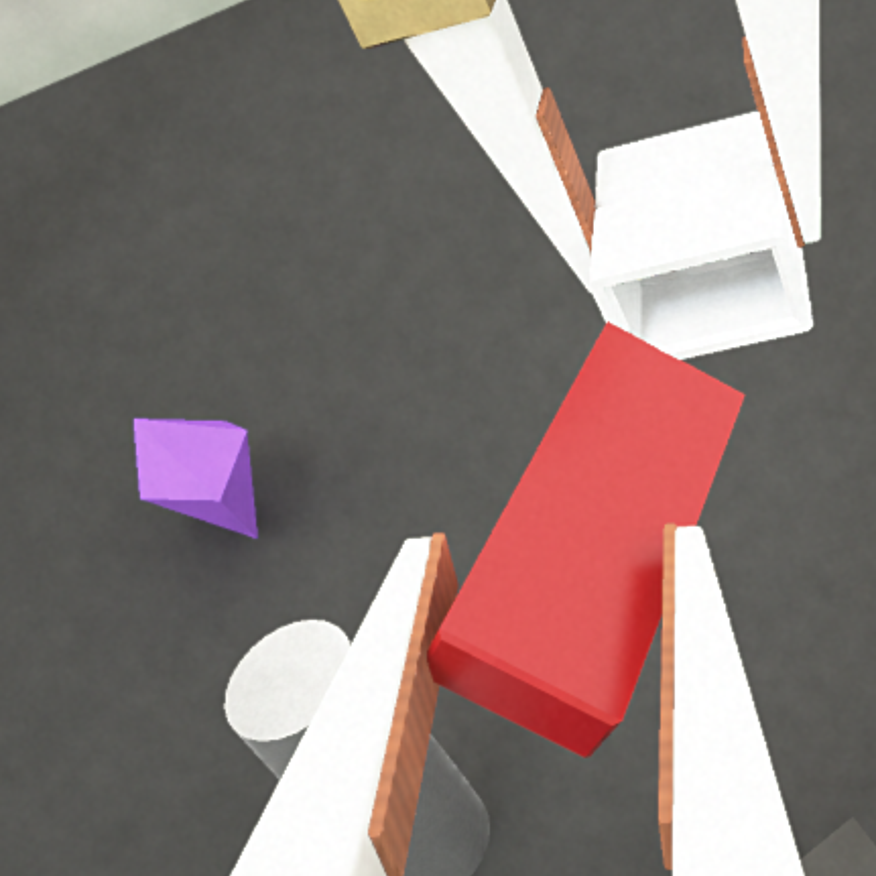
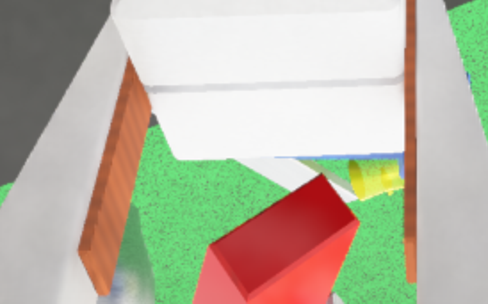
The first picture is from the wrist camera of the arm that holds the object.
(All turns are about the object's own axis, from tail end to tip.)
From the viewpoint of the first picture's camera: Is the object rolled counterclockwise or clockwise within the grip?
clockwise
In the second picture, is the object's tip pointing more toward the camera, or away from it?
toward
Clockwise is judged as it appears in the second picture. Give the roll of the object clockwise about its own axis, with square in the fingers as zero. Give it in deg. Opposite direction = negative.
-26.8
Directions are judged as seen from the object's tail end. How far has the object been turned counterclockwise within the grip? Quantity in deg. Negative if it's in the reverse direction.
-26.8
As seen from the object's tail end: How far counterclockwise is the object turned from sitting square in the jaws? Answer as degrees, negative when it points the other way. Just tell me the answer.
-26.8
